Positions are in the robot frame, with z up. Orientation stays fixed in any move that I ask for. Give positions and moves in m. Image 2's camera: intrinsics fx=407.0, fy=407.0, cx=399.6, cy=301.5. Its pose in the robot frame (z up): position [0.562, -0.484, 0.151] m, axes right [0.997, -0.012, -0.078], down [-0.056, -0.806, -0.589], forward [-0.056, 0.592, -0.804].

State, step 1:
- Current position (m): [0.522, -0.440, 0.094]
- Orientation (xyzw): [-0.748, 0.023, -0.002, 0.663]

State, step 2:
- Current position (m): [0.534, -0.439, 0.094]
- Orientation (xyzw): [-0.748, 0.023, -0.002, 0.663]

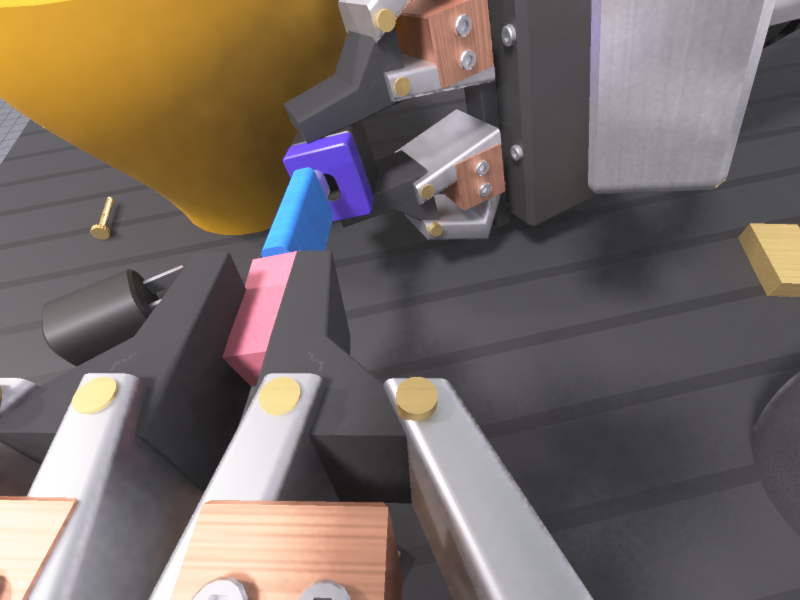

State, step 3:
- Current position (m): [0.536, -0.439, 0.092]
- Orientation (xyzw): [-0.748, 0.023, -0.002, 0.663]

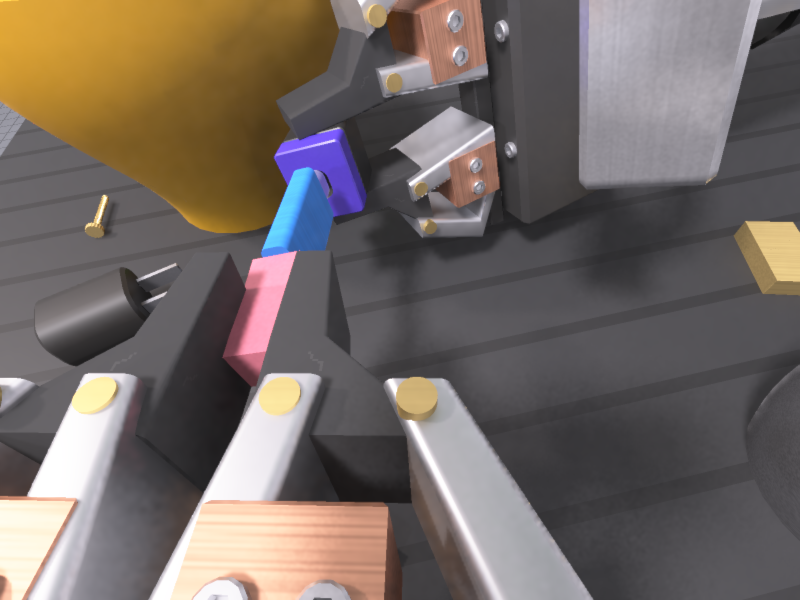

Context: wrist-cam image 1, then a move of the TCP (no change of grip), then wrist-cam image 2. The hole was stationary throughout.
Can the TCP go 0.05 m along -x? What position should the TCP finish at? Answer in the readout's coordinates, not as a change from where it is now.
[0.486, -0.439, 0.092]
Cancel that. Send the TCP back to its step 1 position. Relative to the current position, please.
[-0.014, -0.001, 0.002]
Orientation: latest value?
[-0.748, 0.023, -0.002, 0.663]
